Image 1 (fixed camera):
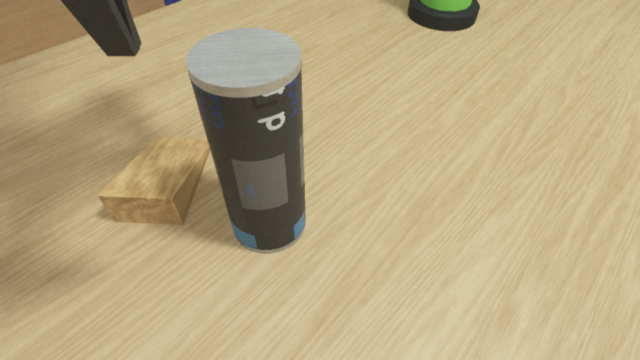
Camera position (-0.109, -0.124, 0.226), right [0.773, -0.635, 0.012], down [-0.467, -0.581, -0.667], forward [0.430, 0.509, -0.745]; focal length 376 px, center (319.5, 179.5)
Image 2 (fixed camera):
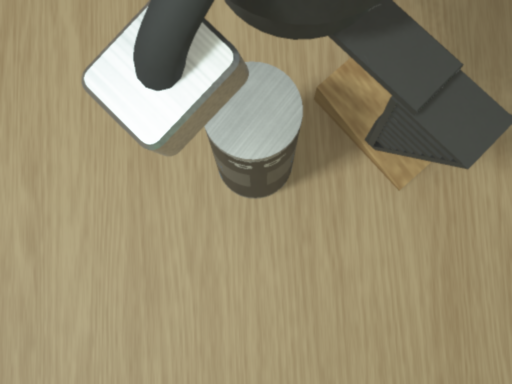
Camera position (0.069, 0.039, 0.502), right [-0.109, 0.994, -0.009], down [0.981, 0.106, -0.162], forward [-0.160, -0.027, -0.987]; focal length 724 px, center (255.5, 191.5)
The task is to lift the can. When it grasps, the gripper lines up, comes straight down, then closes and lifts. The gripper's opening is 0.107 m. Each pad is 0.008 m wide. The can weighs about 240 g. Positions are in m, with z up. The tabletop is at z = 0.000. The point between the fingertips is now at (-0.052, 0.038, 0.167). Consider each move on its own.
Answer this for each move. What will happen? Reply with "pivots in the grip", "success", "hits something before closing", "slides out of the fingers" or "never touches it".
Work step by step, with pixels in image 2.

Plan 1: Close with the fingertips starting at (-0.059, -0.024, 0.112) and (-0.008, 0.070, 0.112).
Open fingertips: (175, 70) and (335, 175)
Their height above the table: 0.112 m
Way in: clear.
The fingers overlap it by 0.022 m from their tips.
Width at the pads: 0.052 m
Once gripped, the pads press on it head-on.
Weight: about 240 g
Center of mass: (253, 139), 0.002 m horizontally from the middle of where it's gripped
The pads can hold that.
Answer: success

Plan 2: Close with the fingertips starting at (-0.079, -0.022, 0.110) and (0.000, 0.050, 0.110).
Open fingertips: (185, 37) and (296, 187)
Their height above the table: 0.110 m
Way in: clear.
The fingers overlap it by 0.024 m from their tips.
Width at the pads: 0.053 m
Once gripped, the pads press on it head-on.
Weight: about 240 g
Center of mass: (253, 139), 0.003 m horizontally from the middle of where it's gripped
The pads can hold that.
Answer: success

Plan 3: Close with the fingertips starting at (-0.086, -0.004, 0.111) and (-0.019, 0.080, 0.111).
Open fingertips: (218, 28) and (355, 158)
Their height above the table: 0.111 m
Way in: clear.
The fingers overlap it by 0.023 m from their tips.
They meet a corner or a slope.
That's too steep for friction to hold.
Answer: slides out of the fingers

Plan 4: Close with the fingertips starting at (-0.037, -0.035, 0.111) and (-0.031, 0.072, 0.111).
Open fingertips: (153, 105) and (342, 135)
Their height above the table: 0.111 m
Way in: clear.
The fingers overlap it by 0.023 m from their tips.
Width at the pads: 0.053 m
Once gripped, the pads press on it head-on.
Weight: about 240 g
Center of mass: (253, 139), 0.001 m horizontally from the middle of where it's gripped
The pads can hold that.
Answer: success

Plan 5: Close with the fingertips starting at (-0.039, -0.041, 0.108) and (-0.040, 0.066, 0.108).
Open fingertips: (142, 102) and (332, 120)
Their height above the table: 0.108 m
Way in: clear.
The fingers overlap it by 0.026 m from their tips.
Width at the pads: 0.054 m
Once gripped, the pads press on it about 5° from head-on.
Weight: about 240 g
Center of mass: (253, 139), 0.006 m horizontally from the middle of where it's gripped
The pads can hold that.
Answer: success
